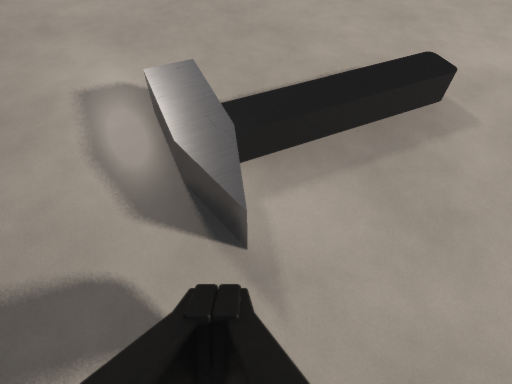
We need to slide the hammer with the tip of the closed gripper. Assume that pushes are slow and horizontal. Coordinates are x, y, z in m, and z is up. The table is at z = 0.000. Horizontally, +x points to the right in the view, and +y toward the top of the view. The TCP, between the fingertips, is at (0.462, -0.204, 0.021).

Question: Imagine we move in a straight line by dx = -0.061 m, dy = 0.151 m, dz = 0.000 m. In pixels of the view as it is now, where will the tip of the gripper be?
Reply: (136, 67)

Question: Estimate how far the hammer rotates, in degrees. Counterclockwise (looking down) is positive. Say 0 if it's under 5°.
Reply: 0

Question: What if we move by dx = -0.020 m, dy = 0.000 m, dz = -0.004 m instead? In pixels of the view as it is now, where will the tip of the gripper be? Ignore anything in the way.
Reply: (159, 319)

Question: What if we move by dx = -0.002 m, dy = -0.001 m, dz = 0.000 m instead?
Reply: (211, 318)
